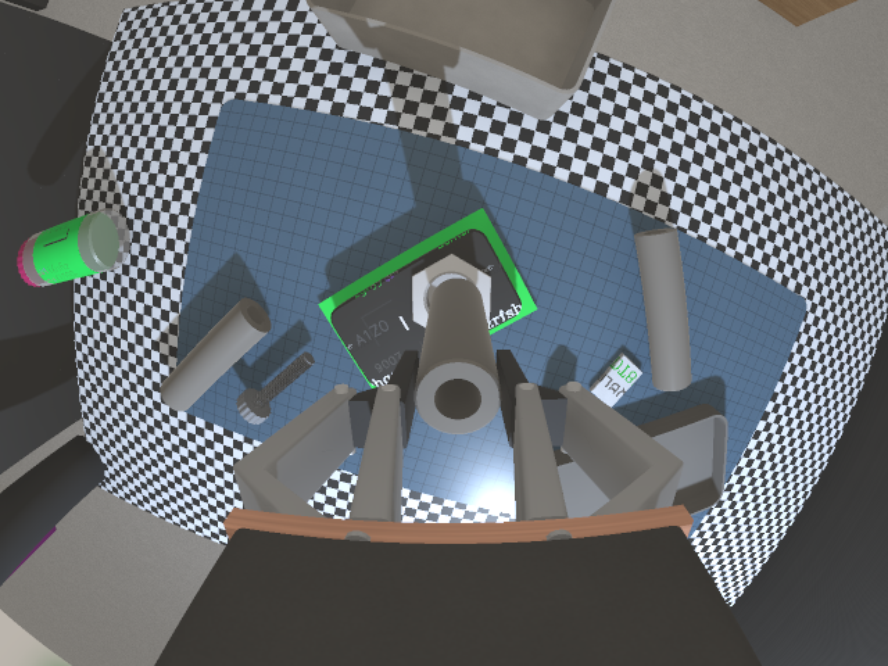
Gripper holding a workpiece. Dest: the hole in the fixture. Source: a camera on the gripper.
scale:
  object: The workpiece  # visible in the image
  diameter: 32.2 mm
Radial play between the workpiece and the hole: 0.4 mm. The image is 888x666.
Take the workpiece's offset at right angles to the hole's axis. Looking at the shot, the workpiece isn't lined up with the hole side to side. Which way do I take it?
Left
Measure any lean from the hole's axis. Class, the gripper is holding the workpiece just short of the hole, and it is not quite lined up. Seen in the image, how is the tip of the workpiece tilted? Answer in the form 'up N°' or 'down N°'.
up 6°
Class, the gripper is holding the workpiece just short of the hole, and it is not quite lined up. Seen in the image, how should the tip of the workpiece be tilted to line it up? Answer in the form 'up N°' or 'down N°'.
down 6°
